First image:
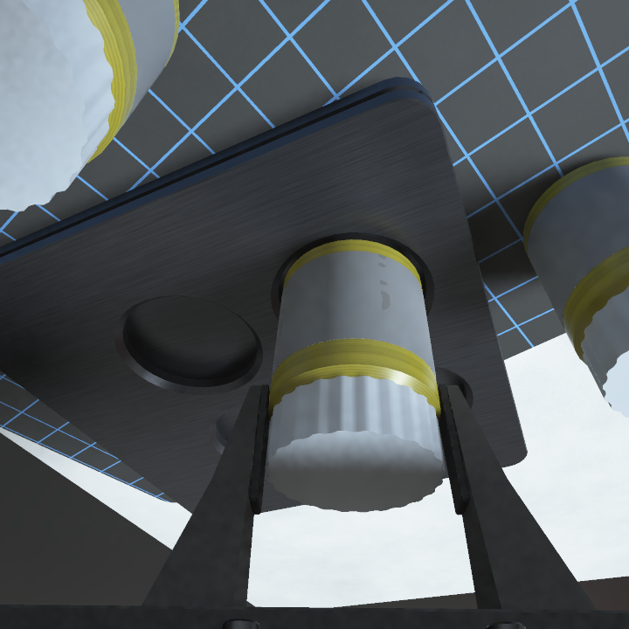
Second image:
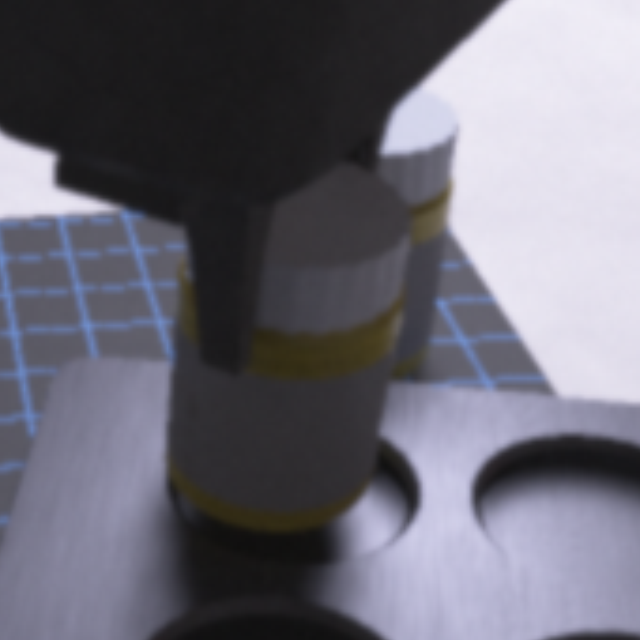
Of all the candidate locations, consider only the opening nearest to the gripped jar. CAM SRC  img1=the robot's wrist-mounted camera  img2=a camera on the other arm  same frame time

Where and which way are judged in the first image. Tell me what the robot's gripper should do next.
Tilt the gripped jar's tail end 3 degrees toward the camera, pivoting on its leading end. Move the gripped jar 5.2 mm away from the camera. Then guide it straight in.
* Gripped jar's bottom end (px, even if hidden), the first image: [351, 289]
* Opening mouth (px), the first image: [352, 300]
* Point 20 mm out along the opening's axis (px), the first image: [355, 352]
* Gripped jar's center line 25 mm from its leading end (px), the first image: [352, 359]
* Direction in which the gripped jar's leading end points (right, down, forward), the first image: [0.04, -0.72, 0.69]
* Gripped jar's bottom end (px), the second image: [267, 468]
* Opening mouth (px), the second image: [293, 481]
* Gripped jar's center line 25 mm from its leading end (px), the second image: [281, 358]
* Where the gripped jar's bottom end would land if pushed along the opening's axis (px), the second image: [266, 473]
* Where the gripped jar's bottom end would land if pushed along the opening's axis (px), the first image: [351, 286]
